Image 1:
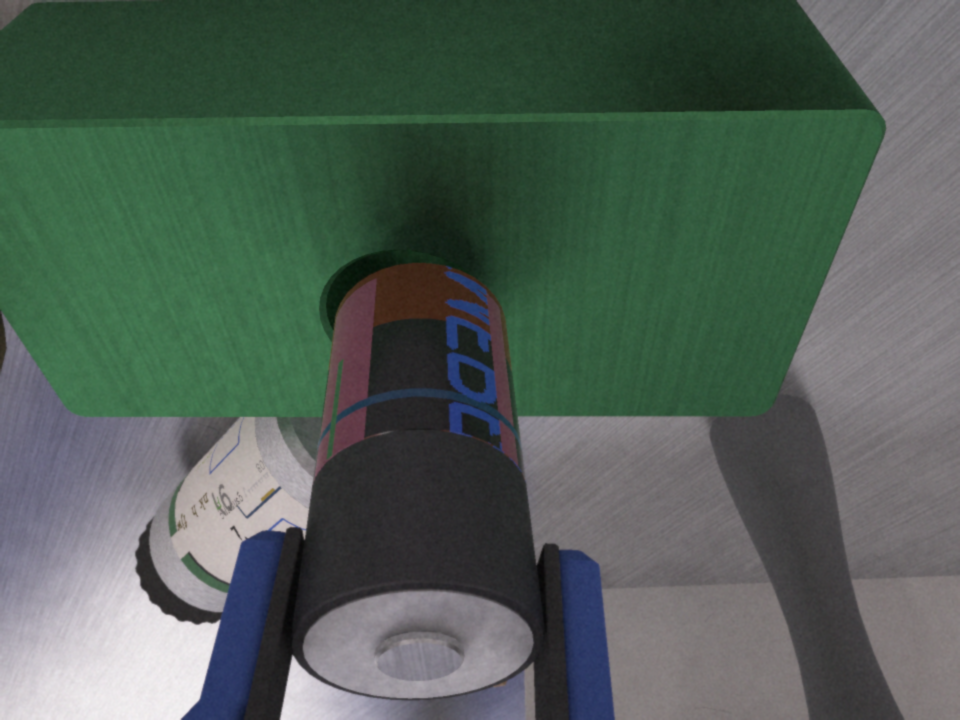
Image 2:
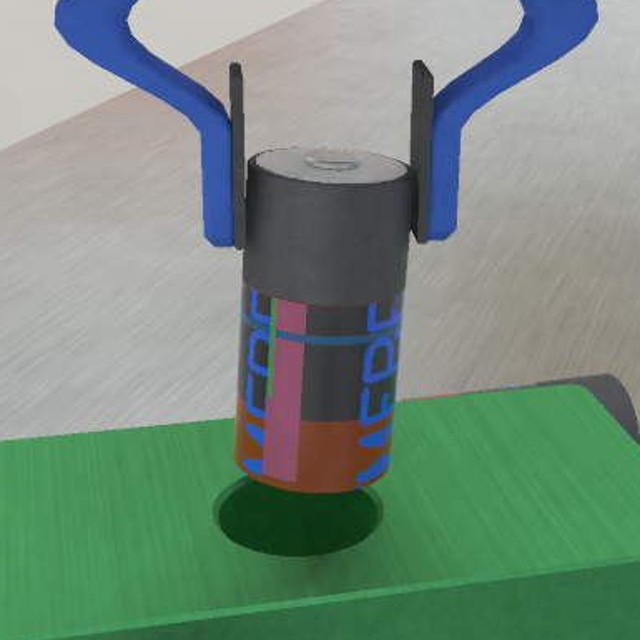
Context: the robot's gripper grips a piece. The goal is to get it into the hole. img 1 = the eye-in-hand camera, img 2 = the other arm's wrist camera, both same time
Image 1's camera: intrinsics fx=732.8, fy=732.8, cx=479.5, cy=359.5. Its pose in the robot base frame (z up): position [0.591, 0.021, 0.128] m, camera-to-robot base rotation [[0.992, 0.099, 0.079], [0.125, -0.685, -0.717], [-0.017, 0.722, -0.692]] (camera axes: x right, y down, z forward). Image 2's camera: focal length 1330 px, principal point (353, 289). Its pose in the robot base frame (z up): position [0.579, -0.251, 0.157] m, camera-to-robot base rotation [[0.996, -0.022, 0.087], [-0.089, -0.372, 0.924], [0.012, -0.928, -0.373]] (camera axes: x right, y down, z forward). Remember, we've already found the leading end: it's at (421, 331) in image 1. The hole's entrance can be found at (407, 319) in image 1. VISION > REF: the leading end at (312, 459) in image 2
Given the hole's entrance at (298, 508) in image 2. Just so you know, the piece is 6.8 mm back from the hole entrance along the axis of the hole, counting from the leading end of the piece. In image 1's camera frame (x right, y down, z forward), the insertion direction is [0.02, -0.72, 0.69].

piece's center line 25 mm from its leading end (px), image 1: (420, 459)
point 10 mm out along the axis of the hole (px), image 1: (401, 364)
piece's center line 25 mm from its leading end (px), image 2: (321, 317)
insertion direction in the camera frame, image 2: [-0.01, 0.93, 0.37]
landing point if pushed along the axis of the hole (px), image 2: (312, 494)
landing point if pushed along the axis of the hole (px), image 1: (424, 301)
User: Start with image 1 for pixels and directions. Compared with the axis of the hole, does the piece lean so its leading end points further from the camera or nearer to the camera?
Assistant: further
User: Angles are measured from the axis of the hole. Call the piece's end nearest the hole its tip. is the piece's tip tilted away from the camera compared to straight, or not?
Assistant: yes
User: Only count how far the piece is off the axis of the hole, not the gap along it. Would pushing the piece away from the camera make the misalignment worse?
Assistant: No
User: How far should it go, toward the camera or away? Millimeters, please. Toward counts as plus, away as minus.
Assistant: -4 mm
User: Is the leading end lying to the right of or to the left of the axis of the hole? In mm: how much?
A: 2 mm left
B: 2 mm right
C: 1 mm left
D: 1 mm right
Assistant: B
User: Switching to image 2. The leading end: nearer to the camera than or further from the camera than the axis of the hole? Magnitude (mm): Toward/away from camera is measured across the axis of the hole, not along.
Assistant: 4 mm further
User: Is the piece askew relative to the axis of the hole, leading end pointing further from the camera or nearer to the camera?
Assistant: nearer
